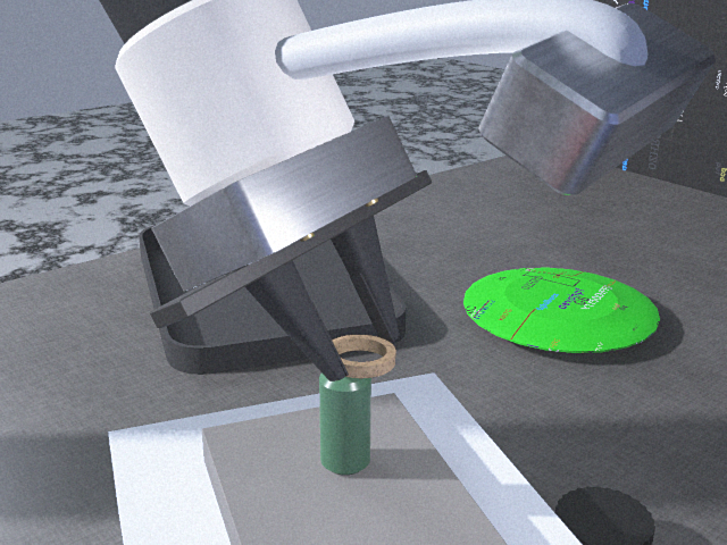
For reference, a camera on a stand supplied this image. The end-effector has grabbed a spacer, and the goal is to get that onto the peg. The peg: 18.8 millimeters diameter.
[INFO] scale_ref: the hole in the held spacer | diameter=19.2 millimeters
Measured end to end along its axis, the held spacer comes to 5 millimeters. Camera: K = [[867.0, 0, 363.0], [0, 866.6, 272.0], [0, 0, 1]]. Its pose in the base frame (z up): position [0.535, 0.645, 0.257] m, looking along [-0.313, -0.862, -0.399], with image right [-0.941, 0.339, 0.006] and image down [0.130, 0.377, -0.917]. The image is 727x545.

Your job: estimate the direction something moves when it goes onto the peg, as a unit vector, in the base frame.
[0.00, 0.00, -1.00]
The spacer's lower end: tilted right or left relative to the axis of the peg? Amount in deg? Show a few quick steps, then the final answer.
Lower end at [360, 362]
10 mm back along its center line: [360, 337]
If it were straight, that would be at [360, 337]
The difference has a component of 0.5 px right
At about 2.79 px/mm, that's 0.5 / 2.79 = 0.2 mm
Its top leans asin(0.2 / 10) = 1° that way, so its lower end points left
So: Left, 1°
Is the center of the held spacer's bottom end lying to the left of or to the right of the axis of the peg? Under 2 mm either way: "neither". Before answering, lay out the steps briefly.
Lower end at [360, 362], peg at [345, 373]
Gap along the axis ≈ 2.8 mm
Pushed straight on, it lands at [360, 368]
Its miss has a component of 14.7 px right
Scale that way ≈ 2.76 px/mm
Offset = 14.7 / 2.76 = 5.3 mm
So: Right
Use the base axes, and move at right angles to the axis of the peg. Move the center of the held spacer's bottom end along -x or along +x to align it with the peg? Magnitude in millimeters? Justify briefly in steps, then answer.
Move right ≈ -5.3 mm, along [-0.94, 0.33, 0.00]
Move to the far side ≈ -3.1 mm, along [-0.33, -0.94, 0.00]
x: -5.3 × -0.94 + -3.1 × -0.33 = 6.0 mm
So: +x, 6.0 mm
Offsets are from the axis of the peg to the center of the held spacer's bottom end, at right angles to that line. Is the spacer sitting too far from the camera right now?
Yes
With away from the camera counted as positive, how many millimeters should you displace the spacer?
-3.1 mm
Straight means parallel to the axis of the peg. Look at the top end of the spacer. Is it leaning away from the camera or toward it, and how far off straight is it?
Away from the camera, 2 degrees
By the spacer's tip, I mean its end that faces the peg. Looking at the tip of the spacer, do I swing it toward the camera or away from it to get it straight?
Away
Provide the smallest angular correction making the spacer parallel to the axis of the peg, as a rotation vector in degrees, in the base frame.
[-2, 2, 0]
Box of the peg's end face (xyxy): [324, 363, 365, 383]
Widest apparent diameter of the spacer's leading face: 71 px
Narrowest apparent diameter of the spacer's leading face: 32 px
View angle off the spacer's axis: 63°
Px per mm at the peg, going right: 2.8
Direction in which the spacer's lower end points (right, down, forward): [-0.02, 0.93, 0.36]
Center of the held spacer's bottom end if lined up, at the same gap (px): [345, 366]
